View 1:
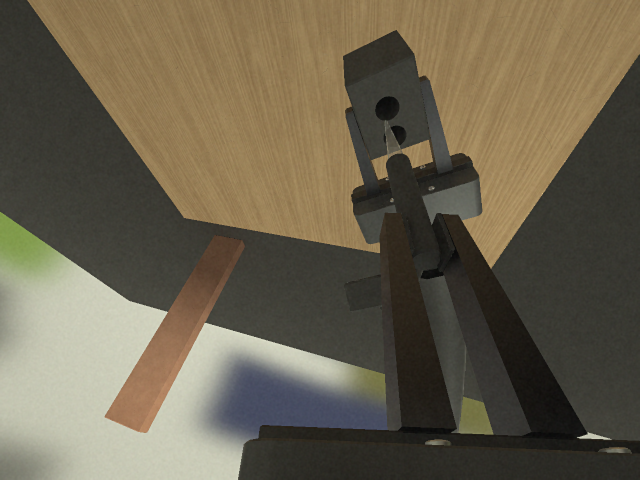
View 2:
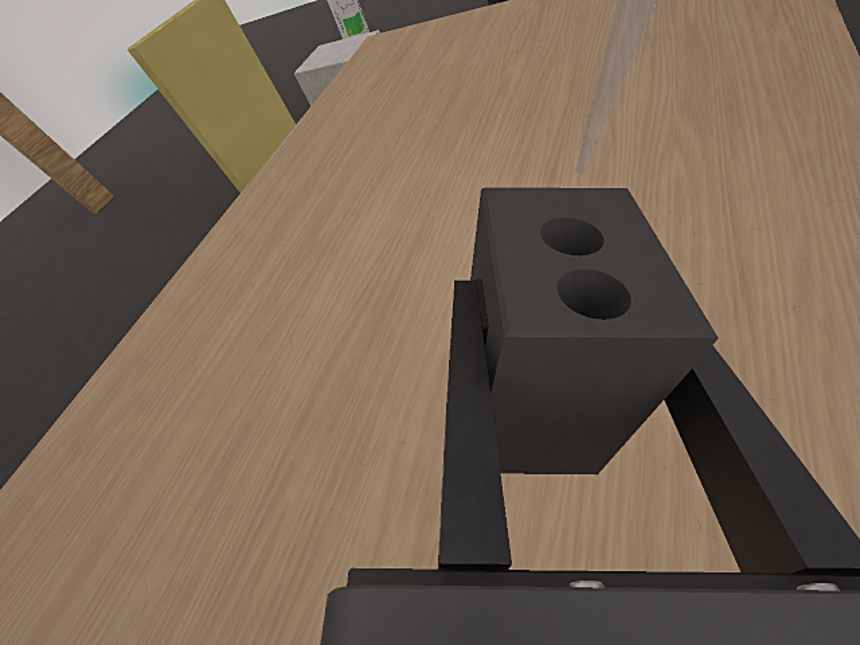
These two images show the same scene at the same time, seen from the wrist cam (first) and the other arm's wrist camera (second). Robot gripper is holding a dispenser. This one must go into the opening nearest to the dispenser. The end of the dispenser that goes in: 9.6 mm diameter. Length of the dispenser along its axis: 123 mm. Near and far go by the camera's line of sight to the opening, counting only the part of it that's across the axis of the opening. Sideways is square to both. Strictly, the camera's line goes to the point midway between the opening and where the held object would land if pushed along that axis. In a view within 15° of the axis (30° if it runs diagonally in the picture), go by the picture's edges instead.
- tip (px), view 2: [579, 172]
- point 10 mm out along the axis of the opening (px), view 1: [389, 114]
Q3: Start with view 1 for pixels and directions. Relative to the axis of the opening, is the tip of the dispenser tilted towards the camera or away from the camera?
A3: towards
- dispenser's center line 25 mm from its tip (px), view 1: [390, 139]
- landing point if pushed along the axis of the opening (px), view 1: [382, 110]
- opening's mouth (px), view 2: [571, 235]
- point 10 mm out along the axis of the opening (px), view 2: [582, 203]
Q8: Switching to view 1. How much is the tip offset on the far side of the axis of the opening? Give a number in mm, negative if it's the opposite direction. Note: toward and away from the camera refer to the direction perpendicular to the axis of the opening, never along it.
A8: 0.0
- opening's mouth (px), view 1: [387, 108]
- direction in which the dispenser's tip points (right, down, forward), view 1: [0.04, -0.73, 0.68]
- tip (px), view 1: [385, 121]
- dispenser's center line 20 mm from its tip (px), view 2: [609, 80]
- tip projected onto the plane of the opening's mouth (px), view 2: [559, 235]
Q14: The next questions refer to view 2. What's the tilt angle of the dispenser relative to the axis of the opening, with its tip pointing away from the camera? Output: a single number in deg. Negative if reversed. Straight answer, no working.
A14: 2
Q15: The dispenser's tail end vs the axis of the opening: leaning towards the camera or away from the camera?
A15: towards
